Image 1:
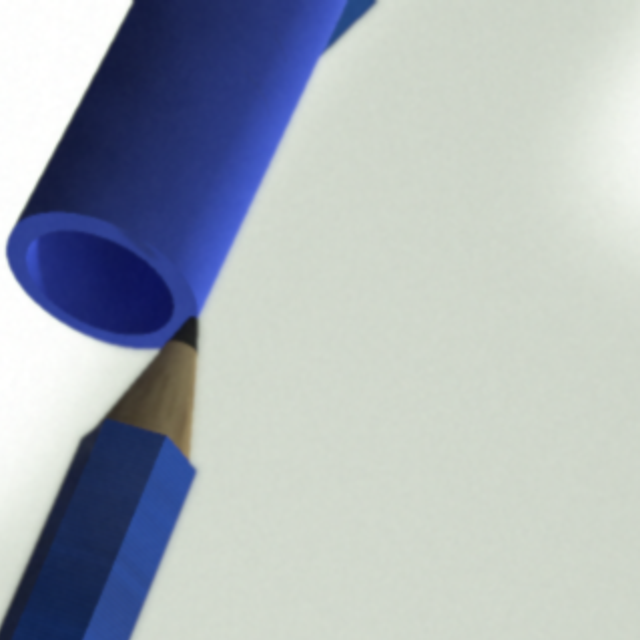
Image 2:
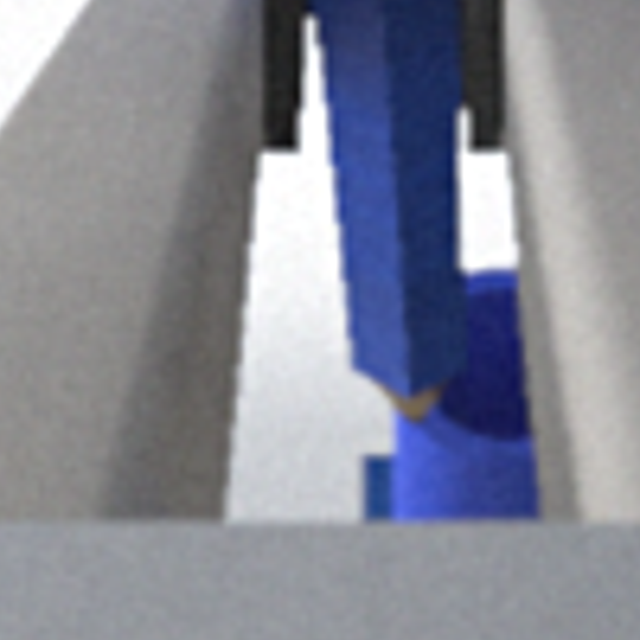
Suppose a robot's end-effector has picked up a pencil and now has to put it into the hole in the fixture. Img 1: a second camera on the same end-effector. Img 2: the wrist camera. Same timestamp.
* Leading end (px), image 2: (414, 420)
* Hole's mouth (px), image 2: (505, 363)

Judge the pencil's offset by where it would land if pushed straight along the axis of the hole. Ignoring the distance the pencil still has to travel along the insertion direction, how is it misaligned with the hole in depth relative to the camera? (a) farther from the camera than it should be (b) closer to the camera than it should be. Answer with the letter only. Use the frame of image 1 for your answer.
b

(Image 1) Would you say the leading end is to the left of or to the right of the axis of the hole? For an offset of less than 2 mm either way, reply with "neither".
Right

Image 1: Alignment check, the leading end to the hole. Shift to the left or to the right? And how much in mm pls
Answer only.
8 mm left

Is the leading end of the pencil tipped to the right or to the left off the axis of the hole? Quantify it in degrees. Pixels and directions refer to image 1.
2° left
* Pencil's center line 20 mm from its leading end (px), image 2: (405, 284)
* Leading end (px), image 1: (194, 319)
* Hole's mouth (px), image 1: (99, 284)
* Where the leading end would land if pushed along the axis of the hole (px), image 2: (414, 429)
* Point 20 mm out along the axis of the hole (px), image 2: (516, 225)
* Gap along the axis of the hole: 1 mm
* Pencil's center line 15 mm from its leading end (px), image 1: (125, 485)
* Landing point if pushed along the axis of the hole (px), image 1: (201, 304)

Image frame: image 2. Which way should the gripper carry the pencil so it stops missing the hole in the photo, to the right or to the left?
It should carry it to the right.

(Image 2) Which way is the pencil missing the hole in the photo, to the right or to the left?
It's missing it to the left.
